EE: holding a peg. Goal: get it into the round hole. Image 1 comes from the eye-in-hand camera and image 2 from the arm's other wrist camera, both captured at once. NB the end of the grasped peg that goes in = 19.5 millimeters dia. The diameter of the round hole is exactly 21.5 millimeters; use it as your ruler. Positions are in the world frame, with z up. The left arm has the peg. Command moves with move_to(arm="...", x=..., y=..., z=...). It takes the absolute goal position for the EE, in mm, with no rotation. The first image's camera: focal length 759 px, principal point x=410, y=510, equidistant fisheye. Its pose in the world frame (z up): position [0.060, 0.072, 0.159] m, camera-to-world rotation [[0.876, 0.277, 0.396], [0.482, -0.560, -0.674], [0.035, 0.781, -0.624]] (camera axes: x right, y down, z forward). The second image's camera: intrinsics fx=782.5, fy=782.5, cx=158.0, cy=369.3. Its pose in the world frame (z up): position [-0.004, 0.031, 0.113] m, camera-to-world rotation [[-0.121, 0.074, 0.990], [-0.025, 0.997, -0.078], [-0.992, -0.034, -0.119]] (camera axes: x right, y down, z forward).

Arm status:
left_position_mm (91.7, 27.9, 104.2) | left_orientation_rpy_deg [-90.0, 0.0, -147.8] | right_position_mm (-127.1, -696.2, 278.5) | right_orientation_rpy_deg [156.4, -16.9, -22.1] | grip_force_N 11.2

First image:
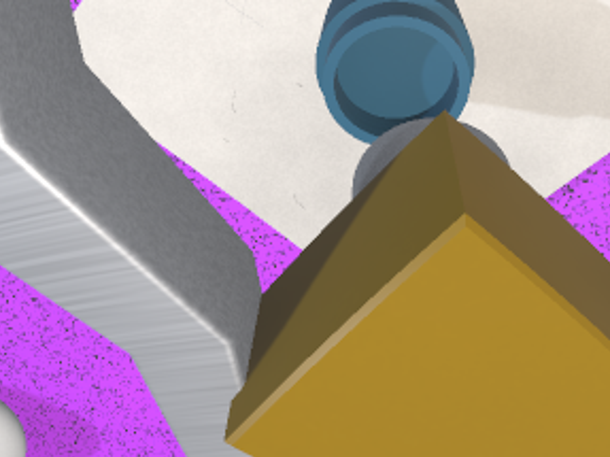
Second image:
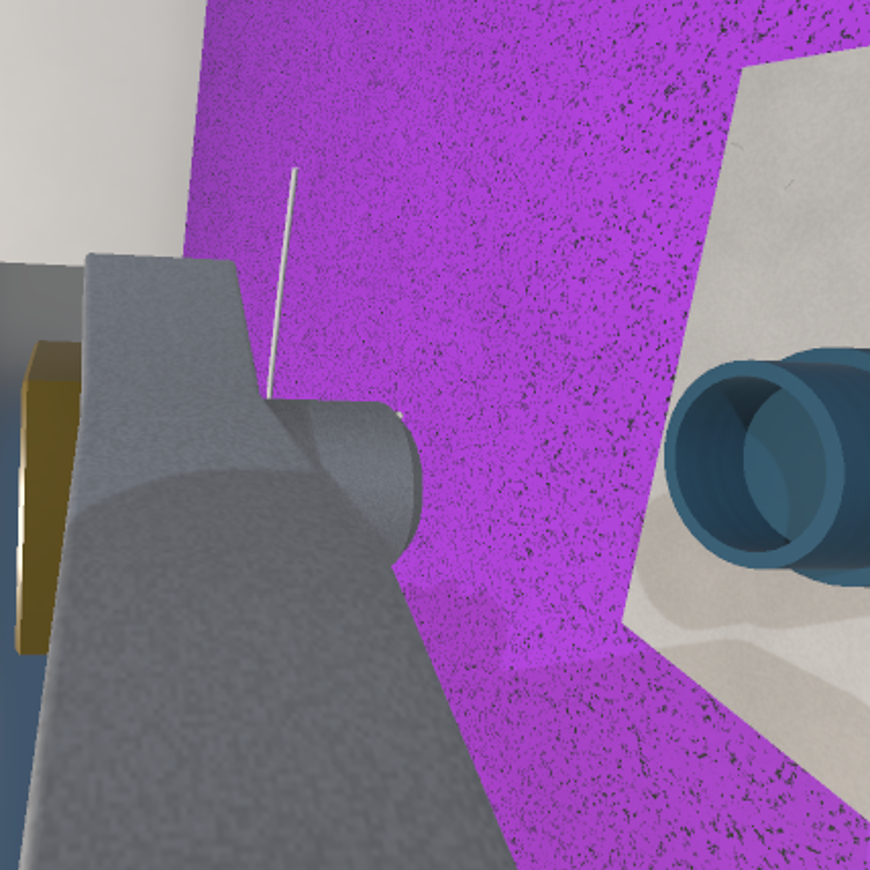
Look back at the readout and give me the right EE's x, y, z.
(-127.1, -696.2, 278.5)
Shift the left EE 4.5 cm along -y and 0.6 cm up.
move_to(arm="left", x=91.7, y=-17.1, z=110.2)
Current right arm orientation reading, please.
[156.4, -16.9, -22.1]
